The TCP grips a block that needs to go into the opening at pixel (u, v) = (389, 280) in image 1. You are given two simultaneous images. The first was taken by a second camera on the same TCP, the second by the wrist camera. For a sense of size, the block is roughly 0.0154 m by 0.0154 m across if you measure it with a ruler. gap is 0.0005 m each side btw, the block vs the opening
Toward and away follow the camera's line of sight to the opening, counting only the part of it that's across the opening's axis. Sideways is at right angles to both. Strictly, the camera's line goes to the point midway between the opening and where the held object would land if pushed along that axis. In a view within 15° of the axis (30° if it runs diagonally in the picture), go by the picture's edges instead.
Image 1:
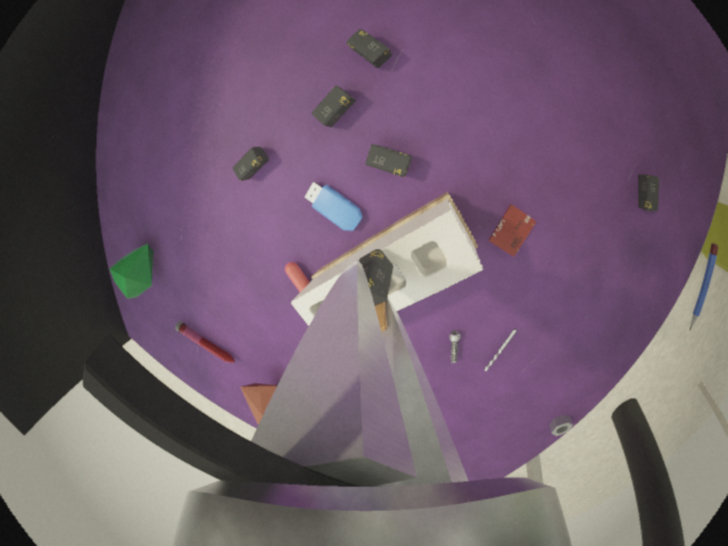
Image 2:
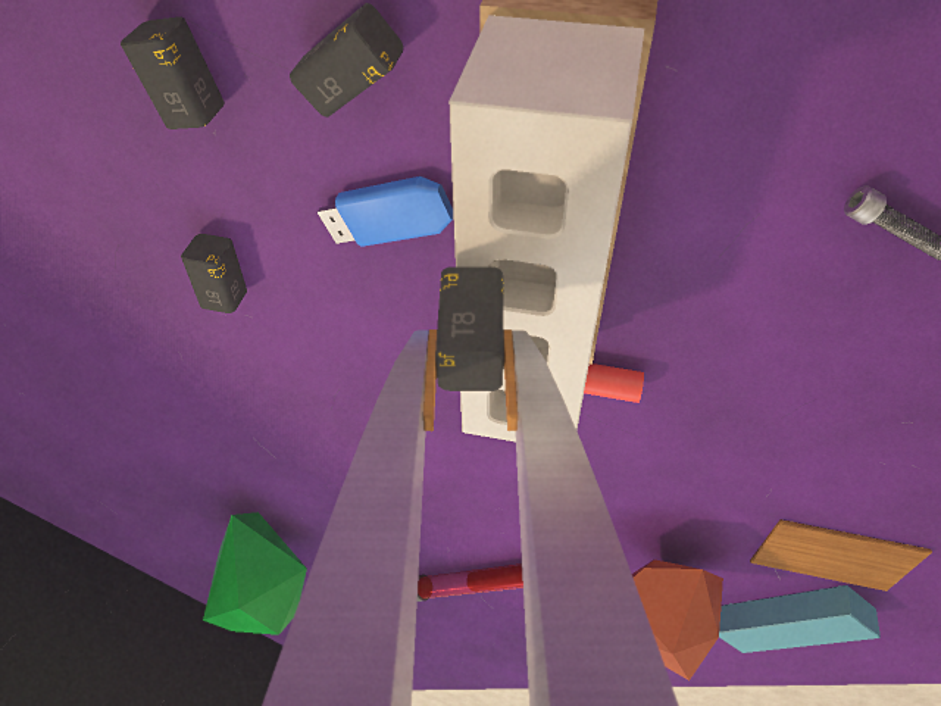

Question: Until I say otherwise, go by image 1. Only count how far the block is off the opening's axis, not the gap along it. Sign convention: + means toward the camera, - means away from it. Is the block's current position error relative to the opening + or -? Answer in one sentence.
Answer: The error is +.
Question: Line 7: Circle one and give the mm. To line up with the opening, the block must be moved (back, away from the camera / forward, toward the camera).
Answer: Back, away from the camera, 6.7 mm
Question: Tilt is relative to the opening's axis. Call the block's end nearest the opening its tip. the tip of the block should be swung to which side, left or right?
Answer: right
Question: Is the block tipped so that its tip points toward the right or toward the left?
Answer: Its tip points toward the left.
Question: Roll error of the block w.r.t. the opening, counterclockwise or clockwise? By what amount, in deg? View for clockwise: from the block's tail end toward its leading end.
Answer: 0°
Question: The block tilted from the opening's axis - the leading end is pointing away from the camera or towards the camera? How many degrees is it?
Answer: 9° towards
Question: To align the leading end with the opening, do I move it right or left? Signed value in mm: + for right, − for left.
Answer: 10.5
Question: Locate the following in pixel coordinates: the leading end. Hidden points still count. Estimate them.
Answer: (376, 263)
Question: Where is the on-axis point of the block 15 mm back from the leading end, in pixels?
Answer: (371, 279)
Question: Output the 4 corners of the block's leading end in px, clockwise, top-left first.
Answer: (358, 259), (379, 247), (394, 267), (373, 277)
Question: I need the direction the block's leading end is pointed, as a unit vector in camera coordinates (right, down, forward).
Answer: [0.20, -0.58, 0.79]
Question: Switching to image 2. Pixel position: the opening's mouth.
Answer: (522, 288)
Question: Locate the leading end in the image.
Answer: (472, 286)
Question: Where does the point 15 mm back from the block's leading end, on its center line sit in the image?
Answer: (471, 332)
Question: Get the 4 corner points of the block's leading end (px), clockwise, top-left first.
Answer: (442, 266), (501, 266), (500, 305), (445, 305)
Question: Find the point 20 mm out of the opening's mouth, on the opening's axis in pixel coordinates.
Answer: (507, 346)
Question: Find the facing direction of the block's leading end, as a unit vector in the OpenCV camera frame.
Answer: [0.03, -0.80, 0.60]
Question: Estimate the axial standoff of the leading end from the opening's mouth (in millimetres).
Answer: 1.9
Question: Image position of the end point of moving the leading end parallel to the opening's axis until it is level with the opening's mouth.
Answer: (474, 281)
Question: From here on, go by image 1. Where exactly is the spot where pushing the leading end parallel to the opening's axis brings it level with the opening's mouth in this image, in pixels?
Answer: (376, 262)
